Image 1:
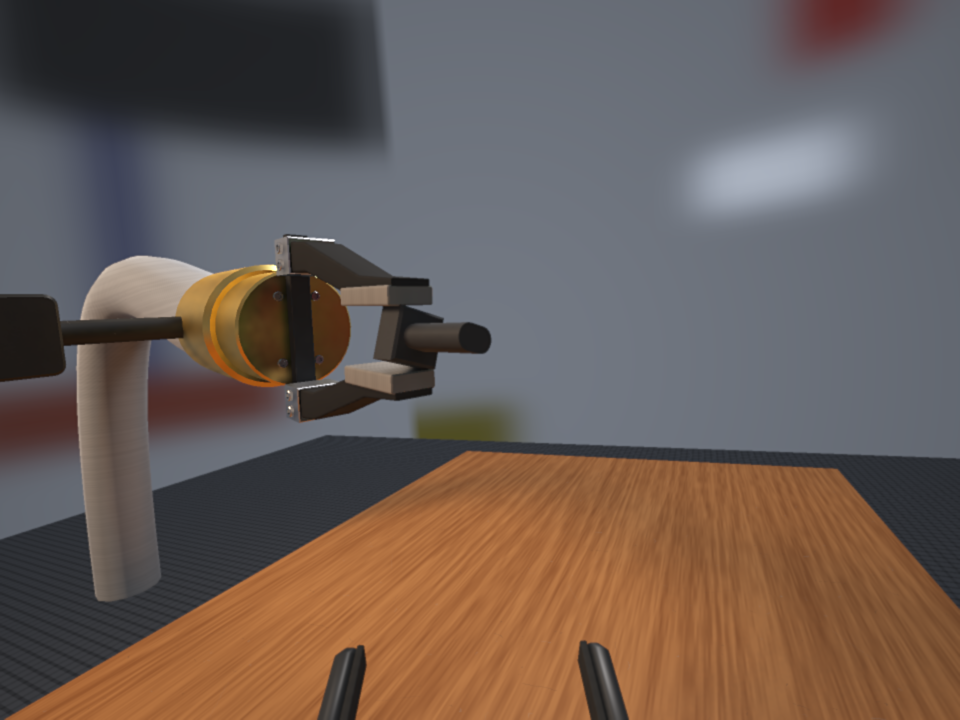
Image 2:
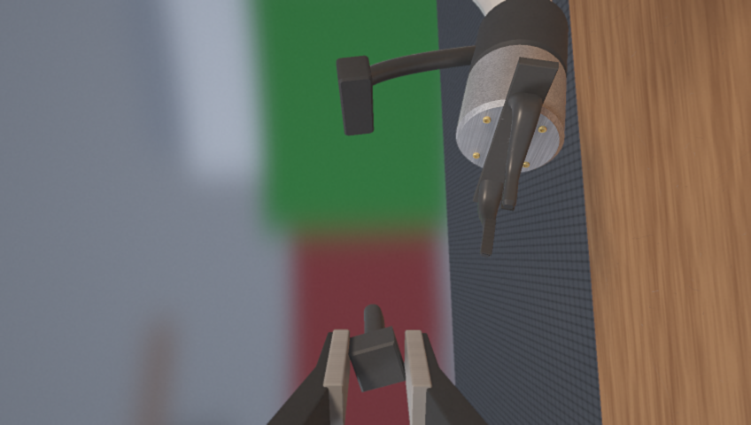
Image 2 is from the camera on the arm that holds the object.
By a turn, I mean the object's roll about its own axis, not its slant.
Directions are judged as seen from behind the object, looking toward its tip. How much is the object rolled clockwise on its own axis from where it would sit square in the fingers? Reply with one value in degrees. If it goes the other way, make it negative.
-16
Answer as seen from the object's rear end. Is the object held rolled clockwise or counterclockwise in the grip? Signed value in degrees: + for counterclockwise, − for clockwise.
16
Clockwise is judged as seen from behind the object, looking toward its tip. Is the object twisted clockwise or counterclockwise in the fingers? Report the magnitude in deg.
16° counterclockwise
